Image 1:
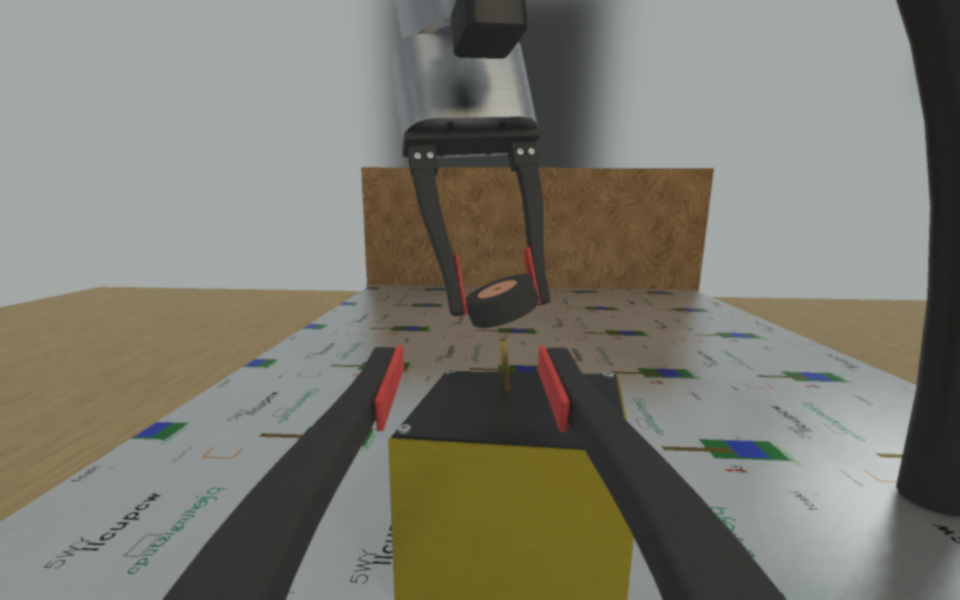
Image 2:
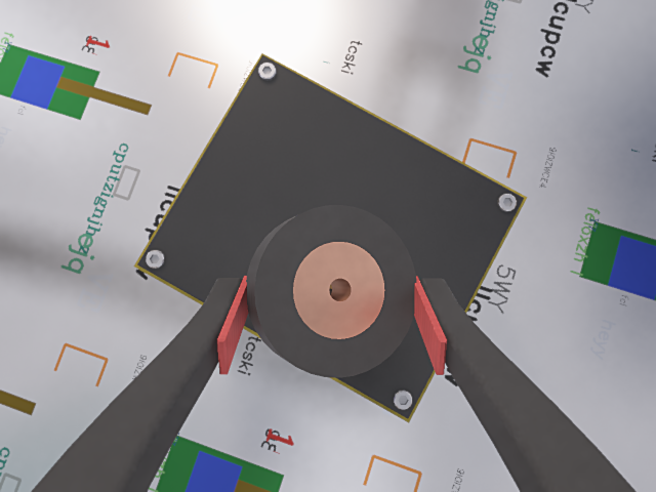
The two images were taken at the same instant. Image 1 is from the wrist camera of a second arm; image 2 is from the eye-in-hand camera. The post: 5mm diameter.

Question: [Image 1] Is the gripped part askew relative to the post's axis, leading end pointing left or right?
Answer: right
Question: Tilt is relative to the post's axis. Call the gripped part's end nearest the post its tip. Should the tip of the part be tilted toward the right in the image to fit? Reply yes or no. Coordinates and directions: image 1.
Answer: no
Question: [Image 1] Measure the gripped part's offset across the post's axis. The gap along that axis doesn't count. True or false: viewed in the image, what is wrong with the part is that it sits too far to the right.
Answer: True
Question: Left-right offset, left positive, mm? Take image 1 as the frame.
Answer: -2.6 mm
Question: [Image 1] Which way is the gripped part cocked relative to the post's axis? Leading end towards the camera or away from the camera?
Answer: away
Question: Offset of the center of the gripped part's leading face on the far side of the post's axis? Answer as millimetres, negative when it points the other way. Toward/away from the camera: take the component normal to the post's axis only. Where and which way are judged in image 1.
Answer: 3.3
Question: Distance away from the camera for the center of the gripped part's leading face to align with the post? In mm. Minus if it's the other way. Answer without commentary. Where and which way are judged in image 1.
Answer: -3.3
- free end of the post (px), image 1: [503, 339]
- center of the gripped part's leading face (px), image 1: [505, 311]
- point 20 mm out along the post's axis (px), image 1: [501, 308]
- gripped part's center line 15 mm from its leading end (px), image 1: [497, 290]
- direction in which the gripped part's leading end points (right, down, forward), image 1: [0.36, 0.89, 0.27]
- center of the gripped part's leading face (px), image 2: [322, 289]
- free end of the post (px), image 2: [333, 281]
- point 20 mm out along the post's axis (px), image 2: [334, 281]
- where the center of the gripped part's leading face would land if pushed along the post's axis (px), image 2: [322, 288]
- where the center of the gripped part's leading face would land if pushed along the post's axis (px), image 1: [507, 338]
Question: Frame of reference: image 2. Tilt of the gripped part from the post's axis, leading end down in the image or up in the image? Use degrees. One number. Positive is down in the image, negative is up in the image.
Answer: 0
